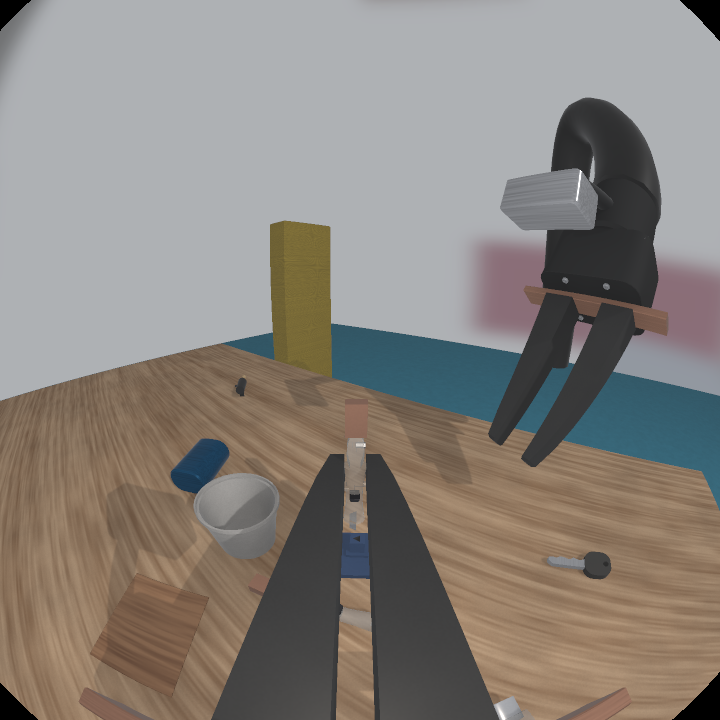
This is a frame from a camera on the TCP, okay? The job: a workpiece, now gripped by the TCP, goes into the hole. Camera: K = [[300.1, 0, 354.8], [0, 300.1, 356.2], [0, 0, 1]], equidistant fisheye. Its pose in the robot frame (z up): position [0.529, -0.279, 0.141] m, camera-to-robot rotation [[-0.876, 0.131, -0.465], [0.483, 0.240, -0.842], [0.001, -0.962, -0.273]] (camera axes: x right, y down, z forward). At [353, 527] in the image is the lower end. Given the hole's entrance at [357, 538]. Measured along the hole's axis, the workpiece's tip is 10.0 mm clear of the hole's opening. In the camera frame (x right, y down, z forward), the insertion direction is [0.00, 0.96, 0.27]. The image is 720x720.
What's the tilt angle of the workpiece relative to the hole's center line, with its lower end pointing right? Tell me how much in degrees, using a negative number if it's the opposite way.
-1
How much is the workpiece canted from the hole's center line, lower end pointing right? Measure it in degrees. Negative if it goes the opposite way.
-1
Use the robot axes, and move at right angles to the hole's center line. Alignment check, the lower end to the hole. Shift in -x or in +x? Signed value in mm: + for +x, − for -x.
-2.2
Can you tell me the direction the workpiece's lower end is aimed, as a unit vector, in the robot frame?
[0.03, 0.02, -1.00]
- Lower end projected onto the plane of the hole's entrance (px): [353, 540]
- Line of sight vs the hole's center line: 39 deg
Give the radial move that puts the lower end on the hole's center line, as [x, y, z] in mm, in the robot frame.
[-2.2, 0.0, 0.0]
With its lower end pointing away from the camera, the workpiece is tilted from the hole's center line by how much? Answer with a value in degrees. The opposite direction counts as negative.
-2
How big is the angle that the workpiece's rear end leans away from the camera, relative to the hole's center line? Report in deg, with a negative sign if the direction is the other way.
+2
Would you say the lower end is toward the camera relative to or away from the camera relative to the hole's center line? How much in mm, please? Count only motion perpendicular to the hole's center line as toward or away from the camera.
Toward, 1.0 mm
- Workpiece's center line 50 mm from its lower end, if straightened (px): [353, 446]
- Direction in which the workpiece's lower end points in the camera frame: [-0.02, 0.97, 0.24]
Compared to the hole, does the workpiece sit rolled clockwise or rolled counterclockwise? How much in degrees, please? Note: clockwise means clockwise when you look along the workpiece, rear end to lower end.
Unclear from this view: somewhere between 4 deg clockwise and 41 deg counterclockwise. I'd look again from closer, or from another side.
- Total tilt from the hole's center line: 2 deg
